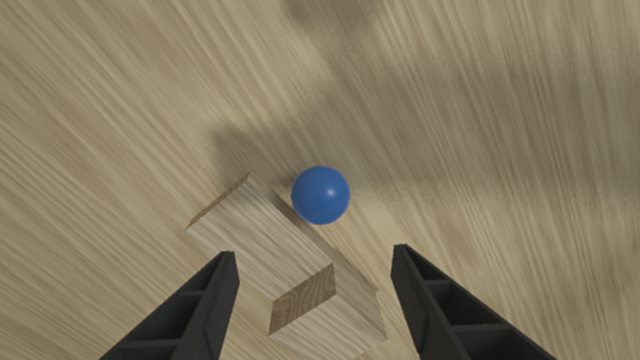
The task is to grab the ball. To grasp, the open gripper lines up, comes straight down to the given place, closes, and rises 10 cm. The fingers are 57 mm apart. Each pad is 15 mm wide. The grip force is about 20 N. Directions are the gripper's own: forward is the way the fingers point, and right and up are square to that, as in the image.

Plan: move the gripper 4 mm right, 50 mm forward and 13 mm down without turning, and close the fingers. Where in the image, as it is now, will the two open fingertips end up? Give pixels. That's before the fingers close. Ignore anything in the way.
(268, 219) and (373, 215)

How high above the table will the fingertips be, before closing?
29 mm

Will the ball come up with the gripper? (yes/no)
no

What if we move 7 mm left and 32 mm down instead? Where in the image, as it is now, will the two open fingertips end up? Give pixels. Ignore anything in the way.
(231, 327) and (367, 320)
